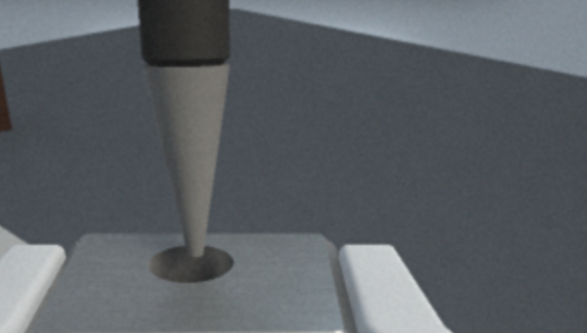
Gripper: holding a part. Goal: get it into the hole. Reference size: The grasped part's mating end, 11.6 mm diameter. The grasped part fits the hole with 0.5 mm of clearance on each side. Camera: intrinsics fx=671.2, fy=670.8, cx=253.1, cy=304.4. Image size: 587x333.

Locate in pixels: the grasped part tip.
(195, 254)
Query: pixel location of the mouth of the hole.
(191, 263)
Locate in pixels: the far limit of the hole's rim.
(190, 245)
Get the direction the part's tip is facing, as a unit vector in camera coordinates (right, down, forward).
[0.01, 0.92, 0.39]
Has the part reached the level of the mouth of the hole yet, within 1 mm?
Yes
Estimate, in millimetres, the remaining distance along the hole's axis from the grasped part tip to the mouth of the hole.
0.4 mm
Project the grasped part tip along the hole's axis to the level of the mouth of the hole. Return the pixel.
(195, 257)
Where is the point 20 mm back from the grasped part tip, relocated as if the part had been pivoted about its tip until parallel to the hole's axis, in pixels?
(188, 119)
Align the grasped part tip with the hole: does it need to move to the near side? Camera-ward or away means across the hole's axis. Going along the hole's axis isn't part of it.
Yes
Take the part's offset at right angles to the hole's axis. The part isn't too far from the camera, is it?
Yes, it is.
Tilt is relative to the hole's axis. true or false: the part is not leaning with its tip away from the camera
true
